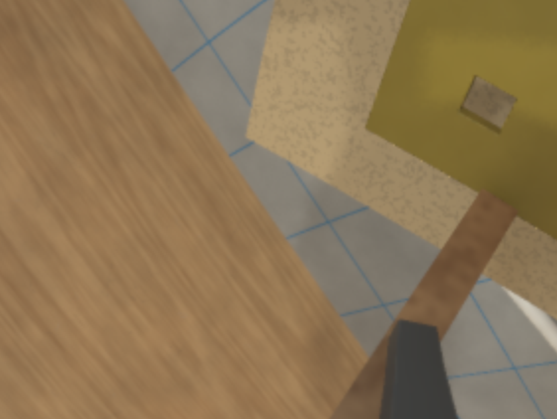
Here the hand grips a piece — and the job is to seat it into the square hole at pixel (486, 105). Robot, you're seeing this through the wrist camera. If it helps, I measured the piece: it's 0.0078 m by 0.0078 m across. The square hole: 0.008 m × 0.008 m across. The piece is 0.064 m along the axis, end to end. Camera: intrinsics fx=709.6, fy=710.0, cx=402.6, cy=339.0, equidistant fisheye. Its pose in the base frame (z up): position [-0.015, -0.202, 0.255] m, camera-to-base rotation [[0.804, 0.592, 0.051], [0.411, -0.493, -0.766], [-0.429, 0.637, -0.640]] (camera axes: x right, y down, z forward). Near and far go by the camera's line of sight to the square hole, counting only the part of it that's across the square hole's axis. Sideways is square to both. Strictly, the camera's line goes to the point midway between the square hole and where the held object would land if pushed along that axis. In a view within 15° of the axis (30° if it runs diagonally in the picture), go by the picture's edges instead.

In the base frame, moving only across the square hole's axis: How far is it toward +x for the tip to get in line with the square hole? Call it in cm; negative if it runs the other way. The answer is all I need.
-1.2
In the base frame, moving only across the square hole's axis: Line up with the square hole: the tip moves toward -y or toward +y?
+y
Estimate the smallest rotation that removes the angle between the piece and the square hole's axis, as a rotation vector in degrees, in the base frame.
[-9, -2, 0]
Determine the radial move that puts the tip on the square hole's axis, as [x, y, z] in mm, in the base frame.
[-12.2, 16.6, 0.0]
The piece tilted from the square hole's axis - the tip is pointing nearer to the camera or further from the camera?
nearer
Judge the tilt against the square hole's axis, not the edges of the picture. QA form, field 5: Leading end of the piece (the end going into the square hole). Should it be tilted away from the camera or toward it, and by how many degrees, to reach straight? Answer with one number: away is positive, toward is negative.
9°
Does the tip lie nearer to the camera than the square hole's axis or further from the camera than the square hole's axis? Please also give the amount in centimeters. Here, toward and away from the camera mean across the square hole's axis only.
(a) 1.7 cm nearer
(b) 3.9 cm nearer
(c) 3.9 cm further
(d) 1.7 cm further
d
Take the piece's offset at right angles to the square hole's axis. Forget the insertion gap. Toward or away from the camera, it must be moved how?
Toward the camera
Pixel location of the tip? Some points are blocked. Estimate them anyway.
[494, 210]
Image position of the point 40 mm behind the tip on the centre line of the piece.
[390, 374]
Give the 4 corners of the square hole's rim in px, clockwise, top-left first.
[474, 75], [516, 99], [497, 134], [457, 112]
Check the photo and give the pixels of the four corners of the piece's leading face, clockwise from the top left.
[484, 189], [516, 209], [502, 229], [472, 211]
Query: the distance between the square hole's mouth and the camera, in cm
12.3 cm
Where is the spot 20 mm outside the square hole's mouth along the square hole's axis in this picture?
[440, 157]
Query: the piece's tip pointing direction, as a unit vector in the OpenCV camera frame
[0.47, -0.73, 0.50]
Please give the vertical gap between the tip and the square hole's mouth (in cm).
0.1 cm
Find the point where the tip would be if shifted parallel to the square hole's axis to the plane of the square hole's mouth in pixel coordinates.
[495, 208]
